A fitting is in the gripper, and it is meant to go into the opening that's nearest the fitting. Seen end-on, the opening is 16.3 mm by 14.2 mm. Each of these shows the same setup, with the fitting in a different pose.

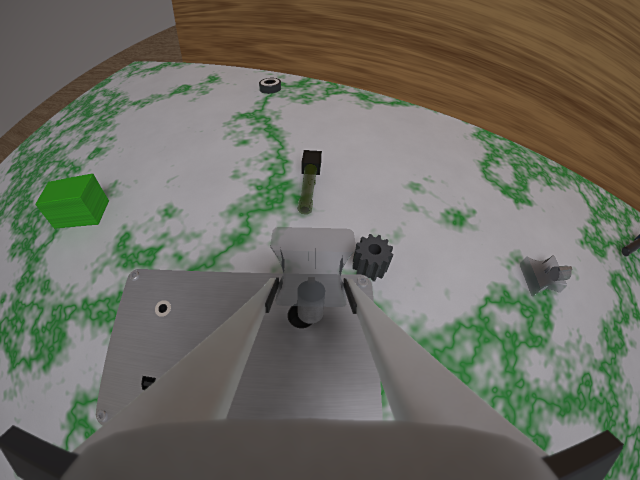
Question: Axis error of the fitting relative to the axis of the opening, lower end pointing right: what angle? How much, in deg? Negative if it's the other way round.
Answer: -1
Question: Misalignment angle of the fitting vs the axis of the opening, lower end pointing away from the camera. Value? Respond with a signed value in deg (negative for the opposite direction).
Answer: -12
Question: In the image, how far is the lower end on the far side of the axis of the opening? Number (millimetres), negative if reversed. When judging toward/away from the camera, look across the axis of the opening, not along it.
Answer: -0.4
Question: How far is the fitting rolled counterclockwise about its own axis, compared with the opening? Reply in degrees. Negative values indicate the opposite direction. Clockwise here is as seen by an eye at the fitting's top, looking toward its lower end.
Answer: 0
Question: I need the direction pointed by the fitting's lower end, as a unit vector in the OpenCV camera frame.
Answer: [-0.05, 0.73, 0.68]

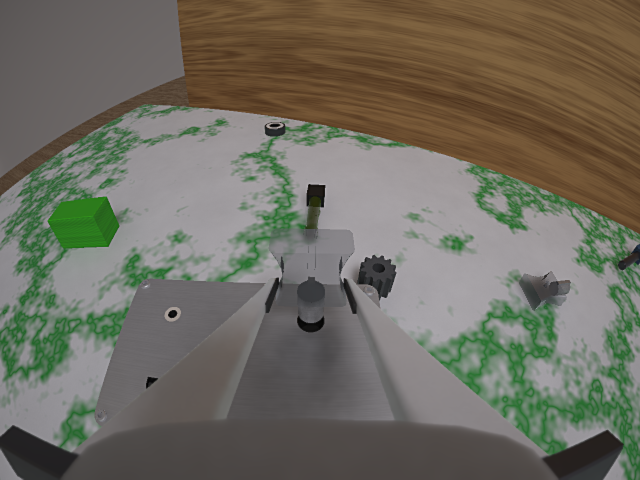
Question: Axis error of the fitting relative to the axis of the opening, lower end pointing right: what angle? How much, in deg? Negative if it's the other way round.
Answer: 0
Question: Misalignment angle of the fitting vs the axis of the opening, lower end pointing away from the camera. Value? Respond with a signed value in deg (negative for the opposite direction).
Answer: 0
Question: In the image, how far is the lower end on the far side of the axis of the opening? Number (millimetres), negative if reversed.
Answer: 0.0
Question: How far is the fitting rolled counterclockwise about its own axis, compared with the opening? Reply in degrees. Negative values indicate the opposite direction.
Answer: 0
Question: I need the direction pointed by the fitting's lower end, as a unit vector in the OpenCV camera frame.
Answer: [-0.04, 0.71, 0.70]

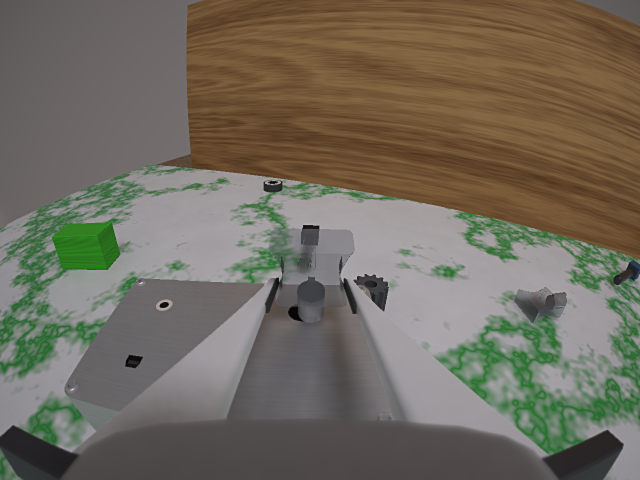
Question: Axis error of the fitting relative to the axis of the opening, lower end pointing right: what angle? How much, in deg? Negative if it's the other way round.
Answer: 0
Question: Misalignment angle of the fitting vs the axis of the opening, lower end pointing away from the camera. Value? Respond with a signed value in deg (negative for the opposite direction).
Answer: 16
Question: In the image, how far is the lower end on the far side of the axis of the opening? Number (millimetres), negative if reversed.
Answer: -3.4
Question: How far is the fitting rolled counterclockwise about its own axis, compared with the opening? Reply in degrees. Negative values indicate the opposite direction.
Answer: 0
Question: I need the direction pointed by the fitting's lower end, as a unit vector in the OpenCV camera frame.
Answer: [-0.04, 0.71, 0.70]

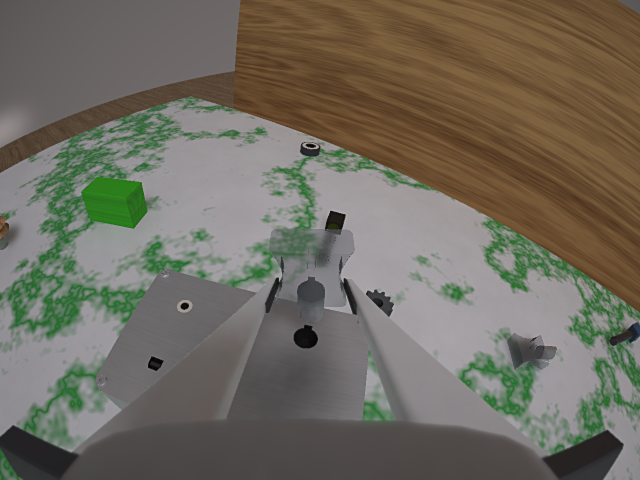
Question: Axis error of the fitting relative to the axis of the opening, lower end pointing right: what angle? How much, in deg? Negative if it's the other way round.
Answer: 6
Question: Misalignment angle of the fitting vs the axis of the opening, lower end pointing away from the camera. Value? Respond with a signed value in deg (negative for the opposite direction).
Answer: 3
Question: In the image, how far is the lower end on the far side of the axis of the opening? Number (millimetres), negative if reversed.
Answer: -3.1
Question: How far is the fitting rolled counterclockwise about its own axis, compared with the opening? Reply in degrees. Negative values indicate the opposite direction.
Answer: 10
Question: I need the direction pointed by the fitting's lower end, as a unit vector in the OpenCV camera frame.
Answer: [-0.04, 0.71, 0.70]

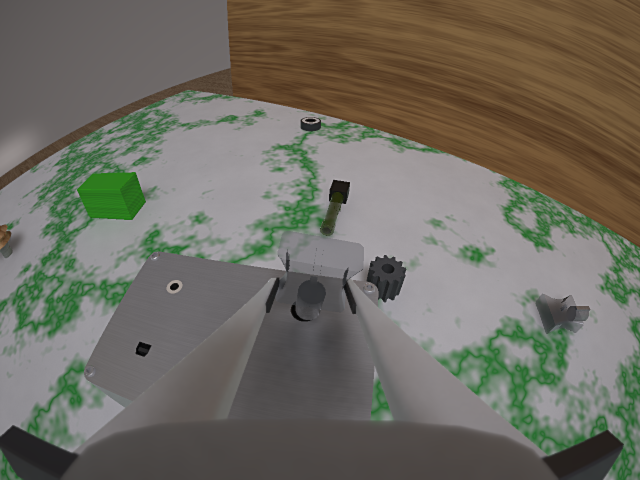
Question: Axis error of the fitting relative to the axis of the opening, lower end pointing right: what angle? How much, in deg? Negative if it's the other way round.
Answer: -6
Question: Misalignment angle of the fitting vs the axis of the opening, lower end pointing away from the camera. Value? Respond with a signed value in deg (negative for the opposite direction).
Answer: 8
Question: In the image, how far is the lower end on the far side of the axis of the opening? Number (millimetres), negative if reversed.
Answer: -1.4
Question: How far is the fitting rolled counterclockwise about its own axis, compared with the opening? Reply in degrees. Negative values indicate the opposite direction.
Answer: 3
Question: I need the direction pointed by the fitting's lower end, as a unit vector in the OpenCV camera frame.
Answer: [-0.15, 0.61, 0.78]

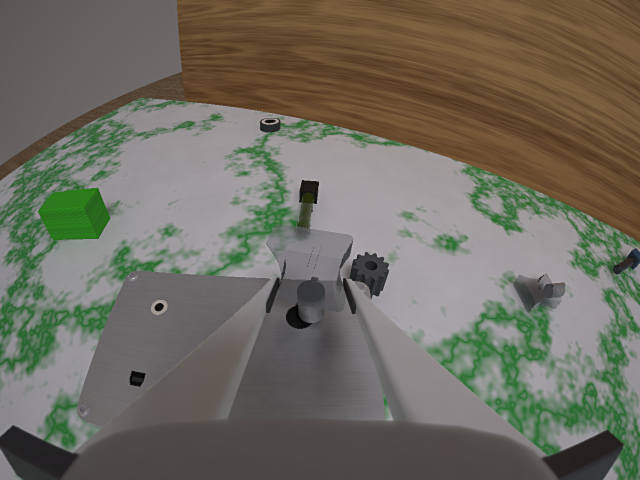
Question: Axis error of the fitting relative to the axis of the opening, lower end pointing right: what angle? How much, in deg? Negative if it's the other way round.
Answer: 3
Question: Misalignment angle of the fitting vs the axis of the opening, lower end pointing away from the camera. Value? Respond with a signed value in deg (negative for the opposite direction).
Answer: 0
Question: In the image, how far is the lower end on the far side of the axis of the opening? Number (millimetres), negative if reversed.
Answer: 1.2
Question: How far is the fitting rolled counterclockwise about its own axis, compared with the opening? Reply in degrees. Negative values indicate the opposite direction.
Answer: -13
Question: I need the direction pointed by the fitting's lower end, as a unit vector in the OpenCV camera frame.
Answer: [-0.02, 0.71, 0.70]
